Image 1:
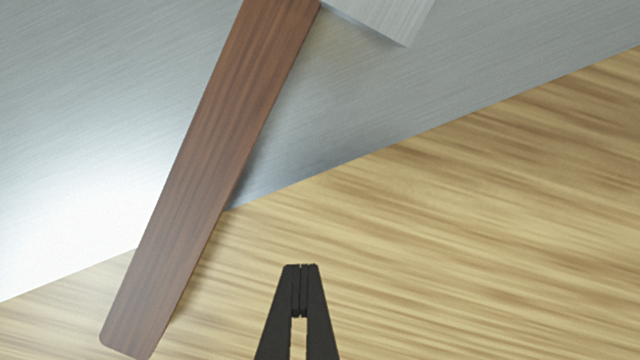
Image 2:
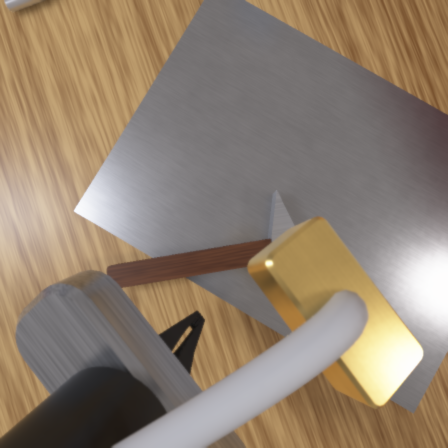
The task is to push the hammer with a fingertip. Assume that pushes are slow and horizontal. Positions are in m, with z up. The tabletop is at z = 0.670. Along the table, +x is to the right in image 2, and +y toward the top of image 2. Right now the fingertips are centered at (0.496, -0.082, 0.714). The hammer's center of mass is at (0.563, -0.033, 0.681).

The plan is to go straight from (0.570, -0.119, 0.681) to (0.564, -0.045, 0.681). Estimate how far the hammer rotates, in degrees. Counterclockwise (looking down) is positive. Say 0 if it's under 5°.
0
